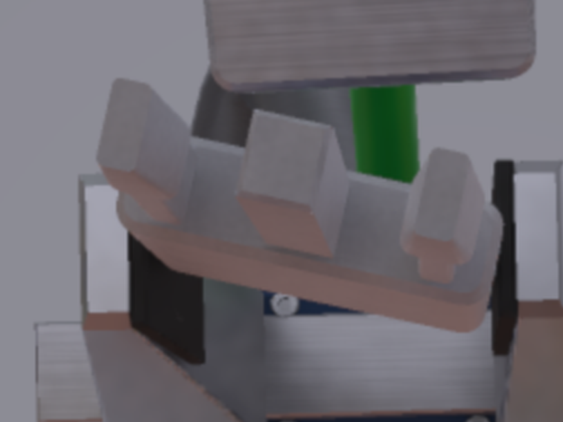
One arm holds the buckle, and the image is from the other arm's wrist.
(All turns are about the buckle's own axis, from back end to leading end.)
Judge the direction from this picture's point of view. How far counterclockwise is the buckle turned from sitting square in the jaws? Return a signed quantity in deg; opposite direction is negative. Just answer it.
-14

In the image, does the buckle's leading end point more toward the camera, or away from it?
Toward

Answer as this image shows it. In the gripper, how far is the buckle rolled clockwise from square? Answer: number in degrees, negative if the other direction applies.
14

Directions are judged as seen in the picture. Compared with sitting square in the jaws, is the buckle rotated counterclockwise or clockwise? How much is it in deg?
14 degrees clockwise
